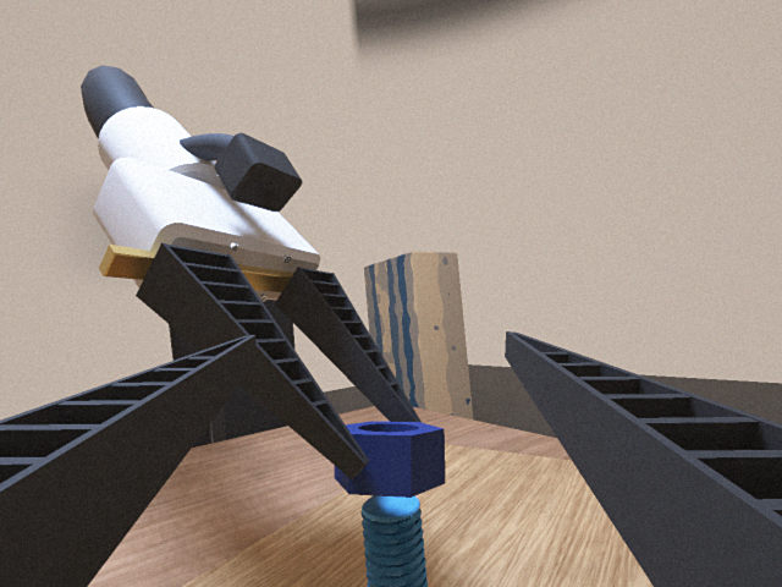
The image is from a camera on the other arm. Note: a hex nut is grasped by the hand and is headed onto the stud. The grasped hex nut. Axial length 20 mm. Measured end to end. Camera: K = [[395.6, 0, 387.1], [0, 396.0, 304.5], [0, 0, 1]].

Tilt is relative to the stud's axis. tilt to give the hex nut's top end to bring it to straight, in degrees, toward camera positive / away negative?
+7°

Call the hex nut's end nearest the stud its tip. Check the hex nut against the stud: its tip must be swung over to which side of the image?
Right
